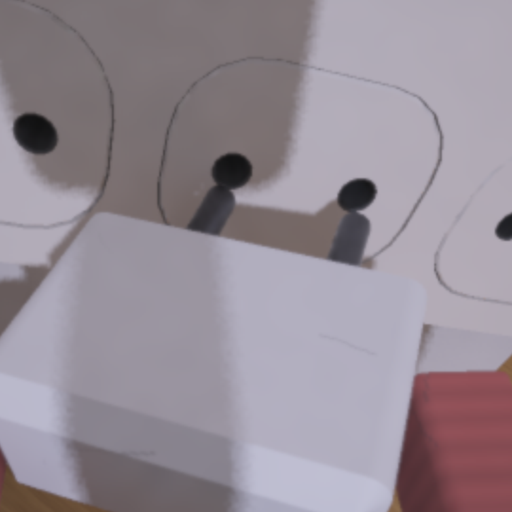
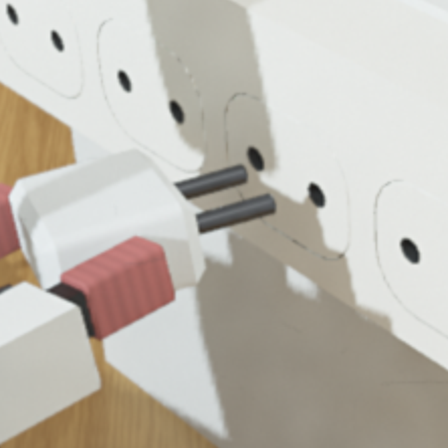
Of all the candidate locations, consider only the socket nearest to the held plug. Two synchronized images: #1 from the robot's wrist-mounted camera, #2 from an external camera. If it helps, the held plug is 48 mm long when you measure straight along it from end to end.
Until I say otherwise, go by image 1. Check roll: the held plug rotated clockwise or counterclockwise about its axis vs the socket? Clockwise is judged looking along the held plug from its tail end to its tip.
Counterclockwise
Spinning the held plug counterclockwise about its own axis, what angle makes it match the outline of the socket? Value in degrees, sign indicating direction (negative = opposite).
-12.9
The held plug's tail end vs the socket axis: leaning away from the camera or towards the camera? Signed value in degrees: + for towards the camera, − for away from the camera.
8.2
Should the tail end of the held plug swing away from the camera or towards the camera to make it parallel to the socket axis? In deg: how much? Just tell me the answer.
Away, 8.2°
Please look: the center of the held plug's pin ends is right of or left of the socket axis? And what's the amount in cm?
Left, 0.18 cm
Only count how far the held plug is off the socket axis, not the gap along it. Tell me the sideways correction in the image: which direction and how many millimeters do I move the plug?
Right, 1.8 mm
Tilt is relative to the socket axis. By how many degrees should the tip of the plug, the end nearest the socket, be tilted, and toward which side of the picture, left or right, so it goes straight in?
19.2° to the left
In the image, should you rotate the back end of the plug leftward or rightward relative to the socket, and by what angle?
Rightward, 19.2°
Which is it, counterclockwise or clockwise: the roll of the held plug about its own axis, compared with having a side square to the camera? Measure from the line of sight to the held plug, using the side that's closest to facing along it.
Counterclockwise
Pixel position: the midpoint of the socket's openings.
(295, 183)
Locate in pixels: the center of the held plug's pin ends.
(287, 210)
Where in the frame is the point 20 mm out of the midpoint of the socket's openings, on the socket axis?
(314, 281)
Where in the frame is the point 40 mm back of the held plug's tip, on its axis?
(188, 434)
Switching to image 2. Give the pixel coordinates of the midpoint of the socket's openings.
(285, 176)
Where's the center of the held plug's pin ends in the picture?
(259, 187)
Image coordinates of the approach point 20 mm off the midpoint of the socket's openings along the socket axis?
(208, 217)
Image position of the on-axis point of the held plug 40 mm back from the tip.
(68, 241)
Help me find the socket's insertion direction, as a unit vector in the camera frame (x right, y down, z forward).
[0.79, -0.42, 0.46]
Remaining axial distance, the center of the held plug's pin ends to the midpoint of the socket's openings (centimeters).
0.56 cm
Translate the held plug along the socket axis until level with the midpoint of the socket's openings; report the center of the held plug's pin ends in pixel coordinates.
(280, 176)
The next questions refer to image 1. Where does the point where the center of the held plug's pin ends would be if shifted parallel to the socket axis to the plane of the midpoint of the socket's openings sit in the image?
(283, 186)
